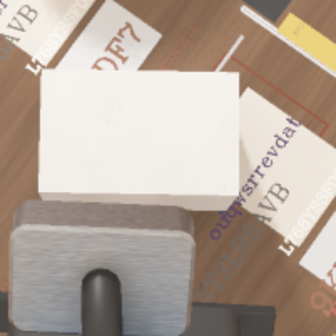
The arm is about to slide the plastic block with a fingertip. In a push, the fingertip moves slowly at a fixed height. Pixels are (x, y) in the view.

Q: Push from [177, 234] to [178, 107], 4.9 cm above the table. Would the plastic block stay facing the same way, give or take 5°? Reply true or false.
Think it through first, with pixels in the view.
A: In the view, it goes mostly up.
The center of mass is at [138, 143].
The push's line passes right of the center of mass.
Pushing up, right of the center of mass, turns it counterclockwise.
Answer: false
